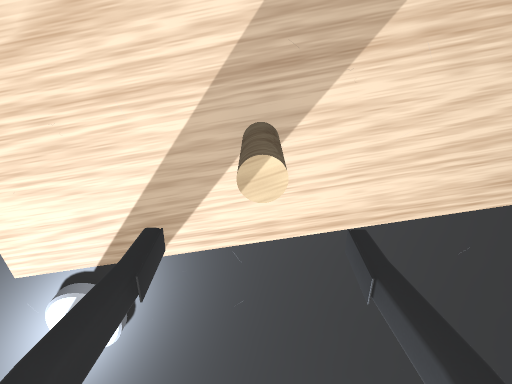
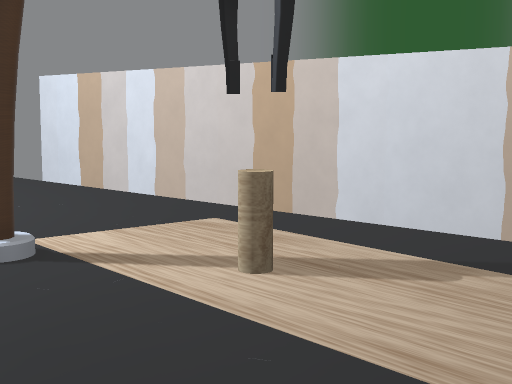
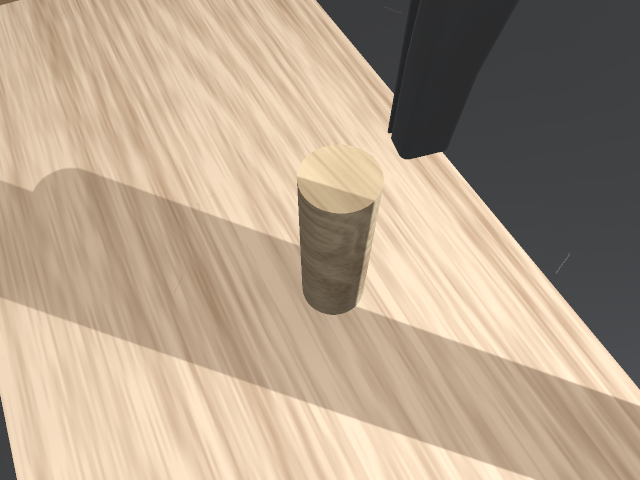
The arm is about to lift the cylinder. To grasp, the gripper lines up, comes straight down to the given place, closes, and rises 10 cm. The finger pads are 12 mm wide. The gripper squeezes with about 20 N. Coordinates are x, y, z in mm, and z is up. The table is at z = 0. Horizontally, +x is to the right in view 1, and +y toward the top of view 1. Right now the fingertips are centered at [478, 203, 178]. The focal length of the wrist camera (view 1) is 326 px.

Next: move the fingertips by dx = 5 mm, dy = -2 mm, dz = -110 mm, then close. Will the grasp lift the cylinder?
Yes.
